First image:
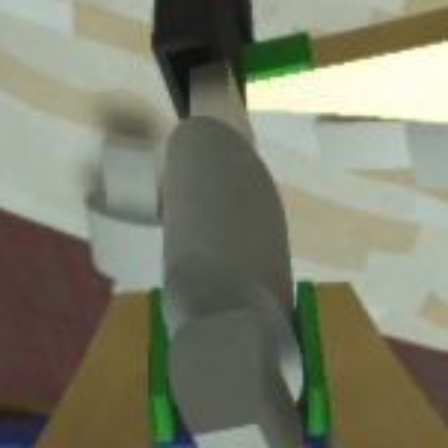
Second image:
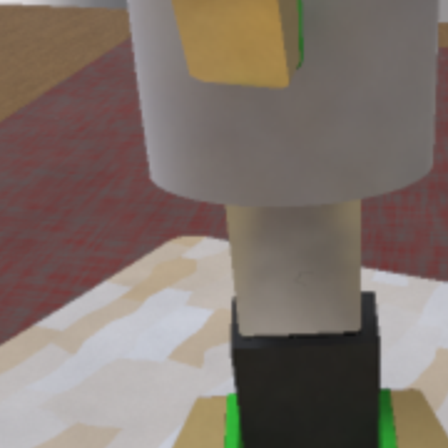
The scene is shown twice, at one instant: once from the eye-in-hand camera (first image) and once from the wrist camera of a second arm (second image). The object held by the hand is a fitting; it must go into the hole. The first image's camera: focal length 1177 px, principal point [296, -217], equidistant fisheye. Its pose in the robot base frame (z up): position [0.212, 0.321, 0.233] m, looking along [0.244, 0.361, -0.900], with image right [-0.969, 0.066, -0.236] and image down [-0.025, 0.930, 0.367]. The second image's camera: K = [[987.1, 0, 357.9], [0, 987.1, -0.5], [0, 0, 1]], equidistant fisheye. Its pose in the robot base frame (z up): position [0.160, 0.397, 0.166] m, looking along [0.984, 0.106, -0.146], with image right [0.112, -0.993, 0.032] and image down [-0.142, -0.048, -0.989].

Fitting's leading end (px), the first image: [223, 101]
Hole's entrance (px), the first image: [201, 90]
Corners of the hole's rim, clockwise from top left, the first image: [166, 54], [206, 45], [234, 124], [196, 132]
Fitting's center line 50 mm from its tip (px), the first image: [237, 397]
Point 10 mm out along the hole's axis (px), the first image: [201, 136]
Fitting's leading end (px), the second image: [299, 318]
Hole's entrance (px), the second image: [304, 319]
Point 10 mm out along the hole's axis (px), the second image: [300, 254]
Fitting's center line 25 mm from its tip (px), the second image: [289, 132]
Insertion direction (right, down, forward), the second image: [0.00, 0.90, 0.44]
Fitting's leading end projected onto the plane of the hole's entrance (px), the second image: [300, 337]
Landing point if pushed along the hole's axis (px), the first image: [222, 88]
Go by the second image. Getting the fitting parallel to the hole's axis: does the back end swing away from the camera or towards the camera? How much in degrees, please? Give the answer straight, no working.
0 deg
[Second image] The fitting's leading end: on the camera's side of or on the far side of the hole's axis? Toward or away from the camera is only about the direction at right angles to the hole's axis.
Camera's side
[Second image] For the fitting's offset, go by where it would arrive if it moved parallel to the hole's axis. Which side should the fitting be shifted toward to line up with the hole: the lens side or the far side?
the far side
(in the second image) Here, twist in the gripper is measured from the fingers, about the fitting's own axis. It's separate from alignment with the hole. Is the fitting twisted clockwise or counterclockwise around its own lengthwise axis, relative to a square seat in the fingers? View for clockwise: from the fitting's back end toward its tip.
Counterclockwise
